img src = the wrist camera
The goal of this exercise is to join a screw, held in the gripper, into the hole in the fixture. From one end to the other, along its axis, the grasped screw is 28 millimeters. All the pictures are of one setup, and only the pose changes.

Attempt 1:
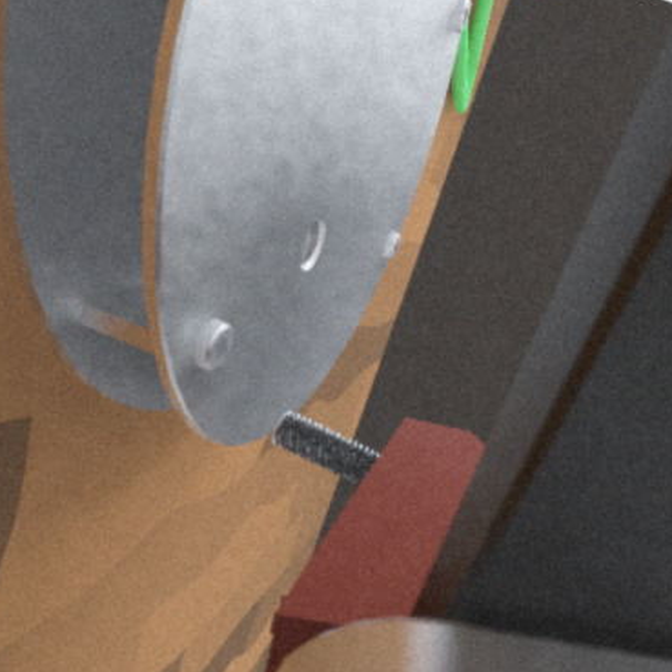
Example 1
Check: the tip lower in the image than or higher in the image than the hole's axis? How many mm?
lower, 28.1 mm

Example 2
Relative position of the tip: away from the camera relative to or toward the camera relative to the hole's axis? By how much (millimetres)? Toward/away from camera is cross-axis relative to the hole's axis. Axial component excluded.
toward, 10.5 mm

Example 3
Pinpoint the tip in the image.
[282, 426]

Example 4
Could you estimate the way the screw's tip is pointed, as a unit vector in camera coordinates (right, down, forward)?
[-0.90, -0.44, 0.06]

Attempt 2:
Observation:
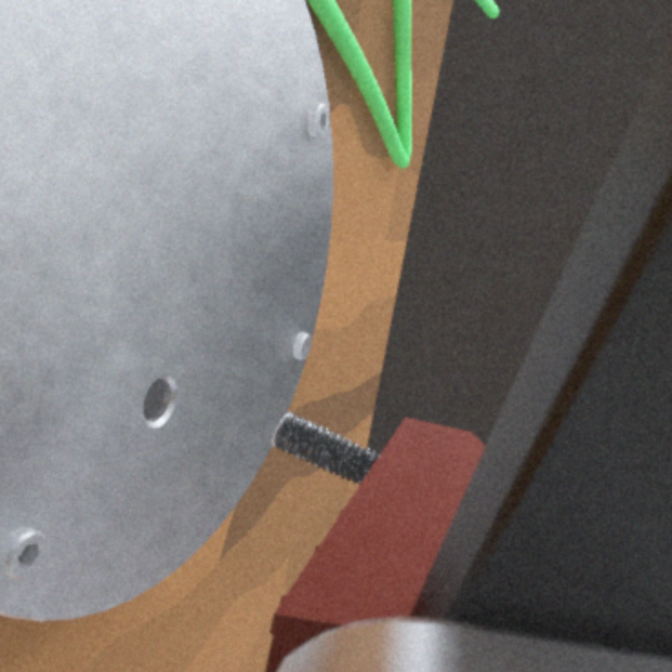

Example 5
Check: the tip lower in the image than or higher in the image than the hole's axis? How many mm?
higher, 1.2 mm

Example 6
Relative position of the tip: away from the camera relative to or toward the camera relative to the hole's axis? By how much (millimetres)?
toward, 5.4 mm

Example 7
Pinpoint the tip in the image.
[281, 429]

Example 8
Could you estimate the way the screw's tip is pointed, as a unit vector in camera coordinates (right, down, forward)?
[-0.91, -0.42, 0.02]

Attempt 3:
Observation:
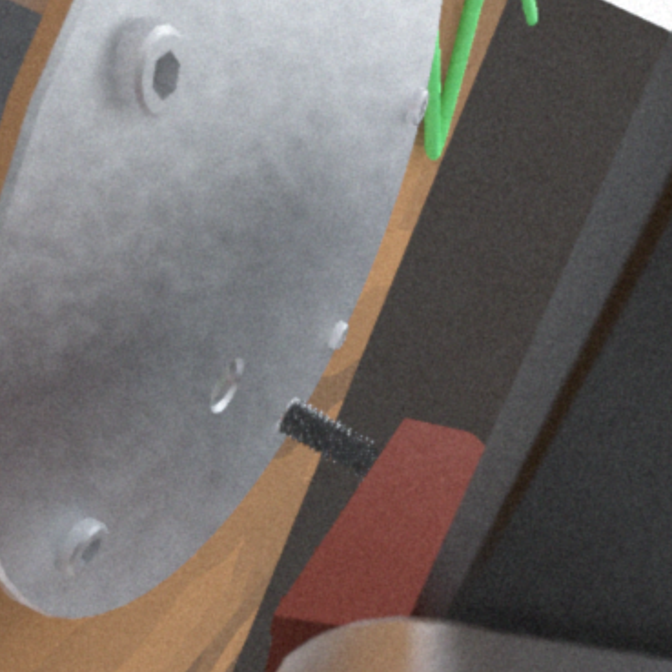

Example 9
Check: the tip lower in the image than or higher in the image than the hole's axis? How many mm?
0.0 mm

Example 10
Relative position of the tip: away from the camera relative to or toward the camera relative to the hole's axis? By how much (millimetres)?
0.0 mm

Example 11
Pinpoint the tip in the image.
[286, 413]

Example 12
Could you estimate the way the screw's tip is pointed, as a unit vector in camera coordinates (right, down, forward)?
[-0.86, -0.51, -0.06]

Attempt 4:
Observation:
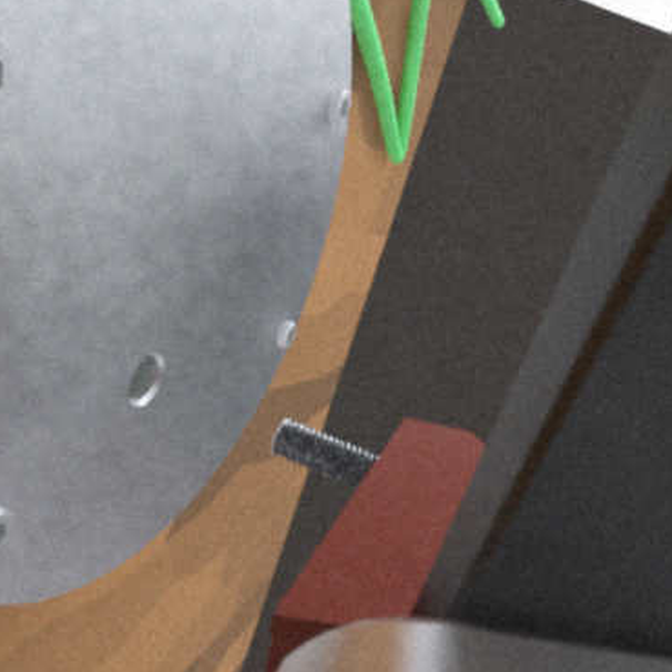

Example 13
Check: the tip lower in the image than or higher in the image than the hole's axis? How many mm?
0.0 mm

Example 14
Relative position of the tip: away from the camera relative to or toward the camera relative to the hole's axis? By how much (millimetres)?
0.0 mm

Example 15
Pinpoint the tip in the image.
[279, 435]

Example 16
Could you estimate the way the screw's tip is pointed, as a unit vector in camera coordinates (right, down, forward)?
[-0.92, -0.38, 0.05]

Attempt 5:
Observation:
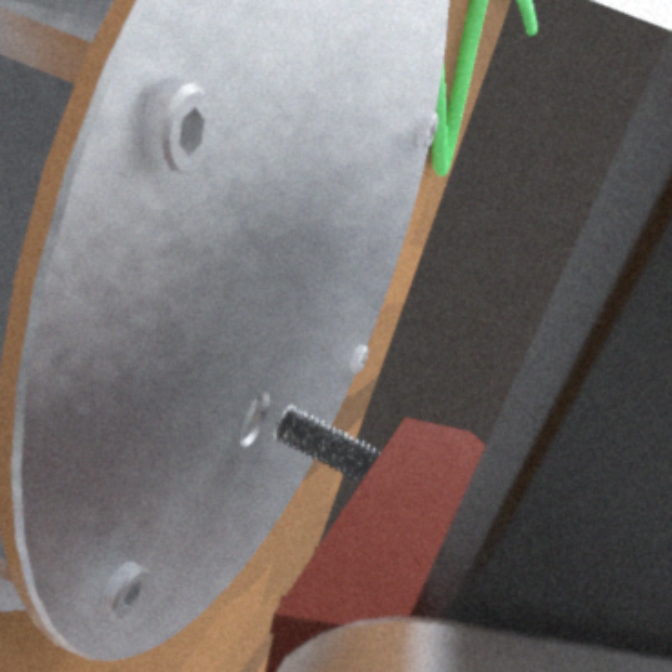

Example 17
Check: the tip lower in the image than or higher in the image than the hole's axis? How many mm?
higher, 1.3 mm

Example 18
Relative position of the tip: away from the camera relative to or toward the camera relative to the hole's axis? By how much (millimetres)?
away, 1.4 mm

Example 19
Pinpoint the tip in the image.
[283, 421]

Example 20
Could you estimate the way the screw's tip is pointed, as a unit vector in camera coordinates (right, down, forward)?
[-0.88, -0.47, 0.03]

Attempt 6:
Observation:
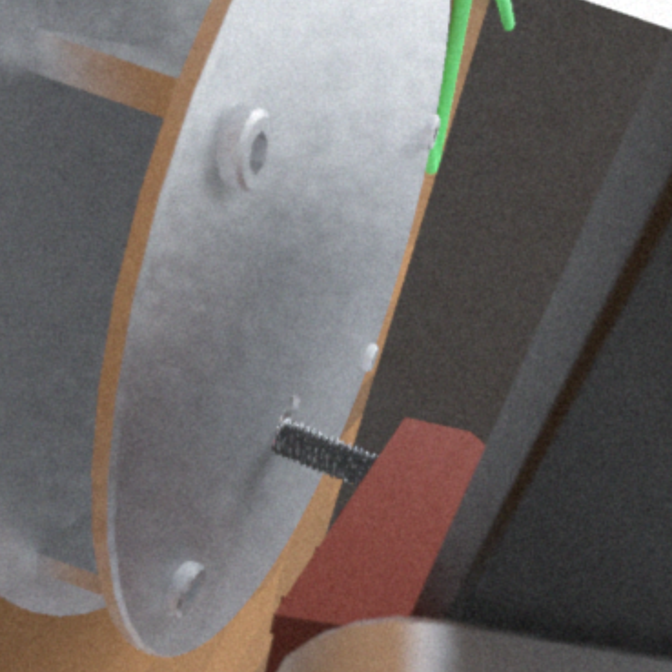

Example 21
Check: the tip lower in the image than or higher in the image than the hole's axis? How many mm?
lower, 2.5 mm

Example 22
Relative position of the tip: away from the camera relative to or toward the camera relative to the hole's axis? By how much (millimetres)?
toward, 2.6 mm

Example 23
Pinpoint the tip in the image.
[279, 434]

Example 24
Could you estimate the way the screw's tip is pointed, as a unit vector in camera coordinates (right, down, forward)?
[-0.92, -0.39, 0.00]

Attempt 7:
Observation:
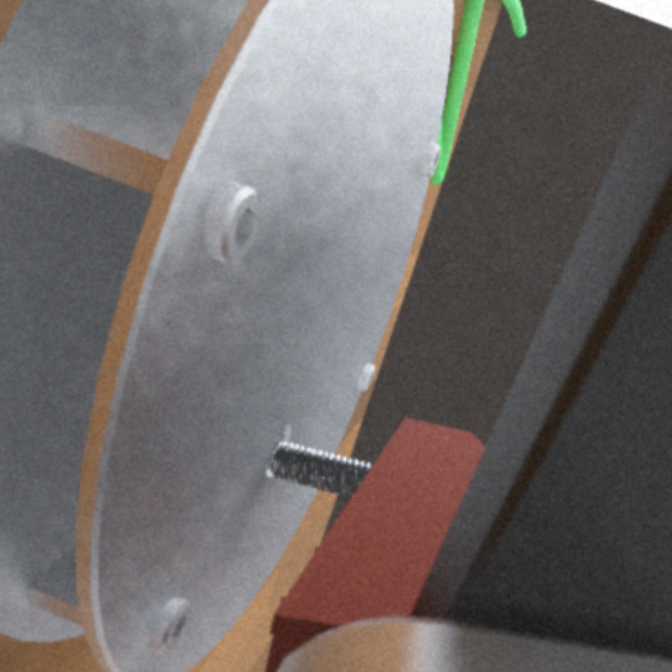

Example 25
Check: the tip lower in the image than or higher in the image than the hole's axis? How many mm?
lower, 1.2 mm

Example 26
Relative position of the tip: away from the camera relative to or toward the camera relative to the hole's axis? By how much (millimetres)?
toward, 1.2 mm

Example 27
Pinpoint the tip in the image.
[277, 458]

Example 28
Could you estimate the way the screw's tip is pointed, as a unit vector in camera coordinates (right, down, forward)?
[-0.96, -0.25, 0.12]

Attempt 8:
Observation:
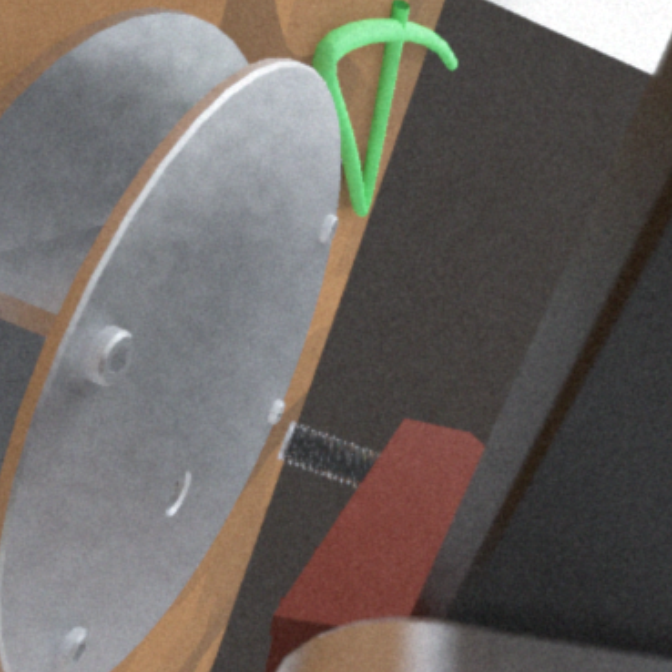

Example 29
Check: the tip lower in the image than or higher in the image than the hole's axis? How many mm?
higher, 13.9 mm

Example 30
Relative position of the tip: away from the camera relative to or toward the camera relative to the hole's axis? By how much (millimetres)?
toward, 29.9 mm

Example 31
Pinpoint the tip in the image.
[285, 440]

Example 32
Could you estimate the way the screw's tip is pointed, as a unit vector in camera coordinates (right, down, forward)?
[-0.90, -0.35, -0.27]
